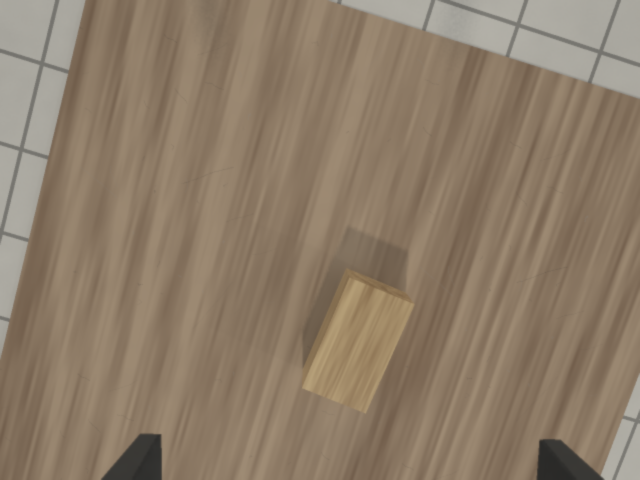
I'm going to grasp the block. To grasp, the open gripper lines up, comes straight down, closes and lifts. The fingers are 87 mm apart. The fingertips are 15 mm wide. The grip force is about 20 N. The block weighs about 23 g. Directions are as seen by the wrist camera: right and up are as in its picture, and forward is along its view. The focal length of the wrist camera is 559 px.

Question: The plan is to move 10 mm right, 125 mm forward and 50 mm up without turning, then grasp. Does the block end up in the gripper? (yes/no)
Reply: no

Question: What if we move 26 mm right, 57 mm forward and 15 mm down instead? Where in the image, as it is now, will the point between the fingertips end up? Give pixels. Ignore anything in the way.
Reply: (419, 442)

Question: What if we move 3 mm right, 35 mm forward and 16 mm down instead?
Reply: (353, 472)

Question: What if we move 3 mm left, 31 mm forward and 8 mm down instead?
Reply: (334, 451)
